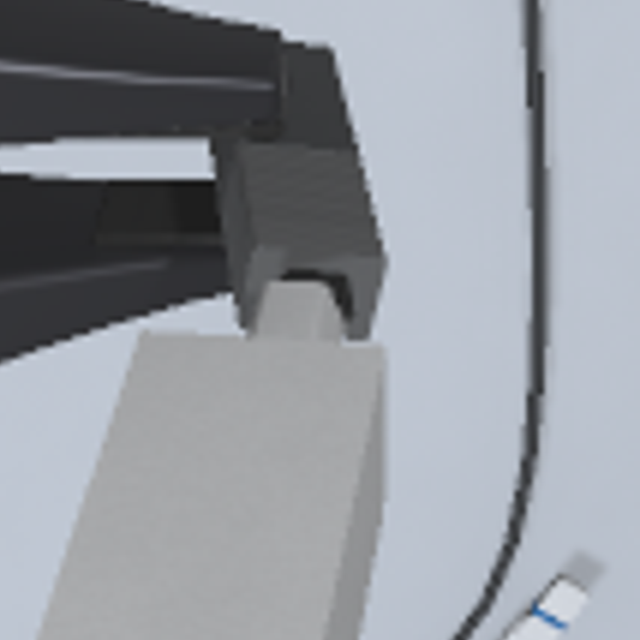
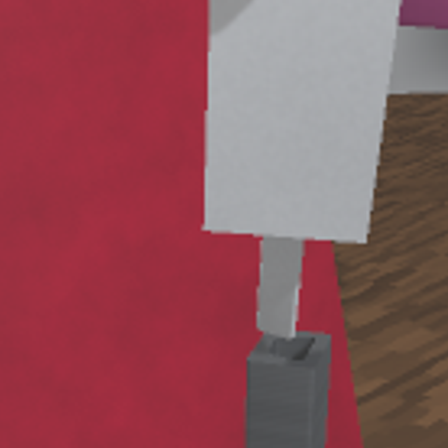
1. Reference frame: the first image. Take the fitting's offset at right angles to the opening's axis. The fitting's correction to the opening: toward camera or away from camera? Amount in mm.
Away from camera, 2.1 mm.
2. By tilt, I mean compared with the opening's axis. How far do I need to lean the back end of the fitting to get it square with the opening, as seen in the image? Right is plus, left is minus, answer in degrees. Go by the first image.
15°
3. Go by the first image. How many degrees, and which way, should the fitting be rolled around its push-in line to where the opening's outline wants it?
12° clockwise.
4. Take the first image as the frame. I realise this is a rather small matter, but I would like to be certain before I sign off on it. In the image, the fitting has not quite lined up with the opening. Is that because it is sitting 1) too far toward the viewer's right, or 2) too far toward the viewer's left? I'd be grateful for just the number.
2
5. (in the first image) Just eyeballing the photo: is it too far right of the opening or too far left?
It's too far left.
